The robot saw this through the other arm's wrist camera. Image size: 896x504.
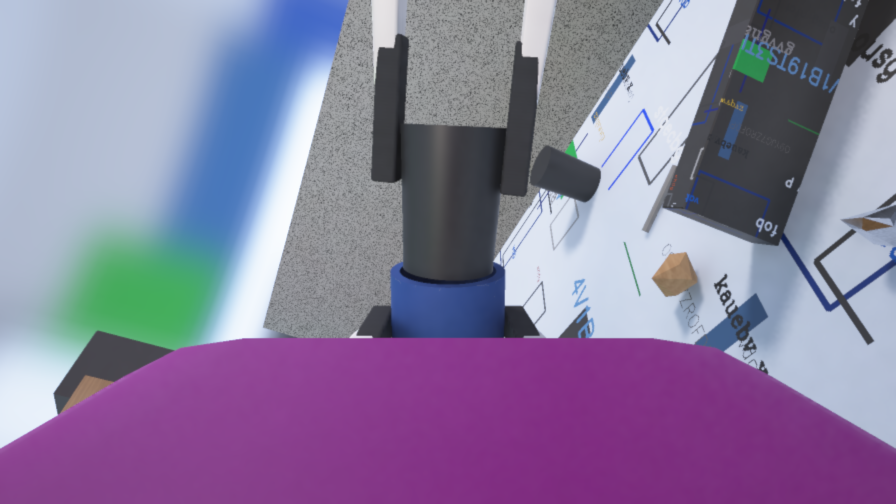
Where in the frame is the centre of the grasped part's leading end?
(447, 267)

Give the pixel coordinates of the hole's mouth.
(447, 269)

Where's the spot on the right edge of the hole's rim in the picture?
(496, 269)

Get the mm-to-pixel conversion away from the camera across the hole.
0.9

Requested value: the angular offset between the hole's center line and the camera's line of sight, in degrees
74

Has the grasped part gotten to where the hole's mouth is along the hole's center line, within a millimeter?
Yes

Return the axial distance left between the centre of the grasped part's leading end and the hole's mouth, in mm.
1

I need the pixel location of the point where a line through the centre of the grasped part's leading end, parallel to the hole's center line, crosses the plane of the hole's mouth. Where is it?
(447, 269)

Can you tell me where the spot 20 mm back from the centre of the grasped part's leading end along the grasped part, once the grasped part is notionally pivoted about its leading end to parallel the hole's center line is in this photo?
(447, 207)

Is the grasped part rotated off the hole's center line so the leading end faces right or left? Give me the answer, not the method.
Left

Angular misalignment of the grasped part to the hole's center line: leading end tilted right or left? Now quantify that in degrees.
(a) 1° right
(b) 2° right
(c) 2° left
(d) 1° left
c

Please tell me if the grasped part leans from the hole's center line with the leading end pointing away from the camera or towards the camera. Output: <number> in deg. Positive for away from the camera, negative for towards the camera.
-1

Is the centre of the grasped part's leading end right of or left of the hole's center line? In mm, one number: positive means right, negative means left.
0
